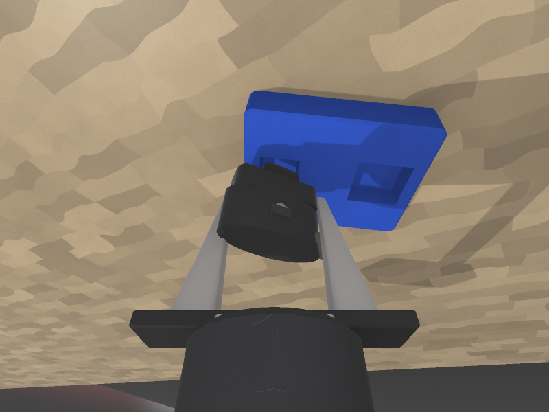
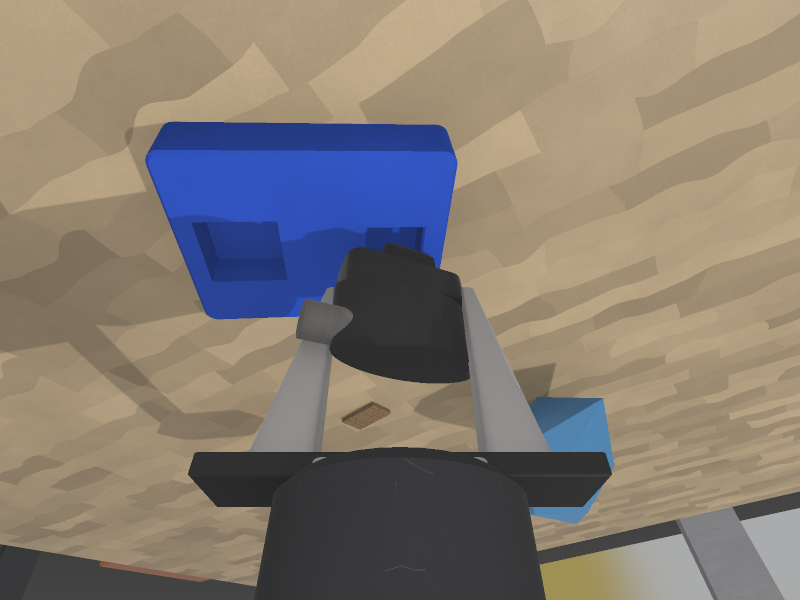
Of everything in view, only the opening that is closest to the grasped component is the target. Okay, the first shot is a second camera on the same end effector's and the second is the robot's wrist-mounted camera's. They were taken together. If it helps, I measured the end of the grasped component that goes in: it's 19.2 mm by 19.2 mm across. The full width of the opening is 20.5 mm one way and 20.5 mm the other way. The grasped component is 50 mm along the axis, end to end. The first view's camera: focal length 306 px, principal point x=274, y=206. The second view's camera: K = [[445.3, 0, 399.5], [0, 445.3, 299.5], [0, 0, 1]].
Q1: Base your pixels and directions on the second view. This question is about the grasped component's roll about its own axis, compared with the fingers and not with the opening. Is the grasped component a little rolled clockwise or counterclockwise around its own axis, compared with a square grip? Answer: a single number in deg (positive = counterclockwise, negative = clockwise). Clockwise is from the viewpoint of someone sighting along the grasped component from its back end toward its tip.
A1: -23
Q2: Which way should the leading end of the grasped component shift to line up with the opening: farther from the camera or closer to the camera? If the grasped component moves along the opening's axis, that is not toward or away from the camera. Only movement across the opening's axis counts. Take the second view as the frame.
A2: Closer
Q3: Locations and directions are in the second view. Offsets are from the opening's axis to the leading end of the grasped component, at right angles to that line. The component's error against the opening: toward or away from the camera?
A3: Away
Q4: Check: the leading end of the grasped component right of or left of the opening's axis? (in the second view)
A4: Right
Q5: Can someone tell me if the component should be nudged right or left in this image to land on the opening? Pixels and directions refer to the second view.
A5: It should be nudged left.
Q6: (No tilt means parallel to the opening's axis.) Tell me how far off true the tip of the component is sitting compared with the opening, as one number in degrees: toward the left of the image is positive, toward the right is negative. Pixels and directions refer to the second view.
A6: -2°
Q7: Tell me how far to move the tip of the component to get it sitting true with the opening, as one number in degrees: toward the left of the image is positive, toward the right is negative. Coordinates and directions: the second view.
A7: 2°
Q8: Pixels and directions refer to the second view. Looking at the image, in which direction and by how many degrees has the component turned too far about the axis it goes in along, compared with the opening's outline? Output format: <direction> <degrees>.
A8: clockwise 20
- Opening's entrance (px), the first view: x=278, y=174
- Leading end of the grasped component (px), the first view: x=275, y=171
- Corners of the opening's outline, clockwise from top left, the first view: x=260, y=157, x=298, y=161, x=294, y=189, x=259, y=185
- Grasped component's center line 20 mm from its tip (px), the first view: x=273, y=197
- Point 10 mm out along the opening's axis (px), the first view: x=276, y=186
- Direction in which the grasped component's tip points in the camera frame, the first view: [0.05, -0.74, 0.67]
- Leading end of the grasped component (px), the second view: x=398, y=255
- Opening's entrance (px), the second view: x=394, y=250
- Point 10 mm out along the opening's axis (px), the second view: x=396, y=268
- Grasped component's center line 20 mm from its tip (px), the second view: x=401, y=292
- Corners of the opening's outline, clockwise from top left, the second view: x=367, y=229, x=423, y=228, x=418, y=269, x=367, y=270
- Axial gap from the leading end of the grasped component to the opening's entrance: 0.4 mm
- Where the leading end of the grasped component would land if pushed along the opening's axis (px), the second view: x=398, y=254
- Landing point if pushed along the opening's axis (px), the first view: x=275, y=170
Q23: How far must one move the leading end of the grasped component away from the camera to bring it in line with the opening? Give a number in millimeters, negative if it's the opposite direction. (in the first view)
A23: 2.1
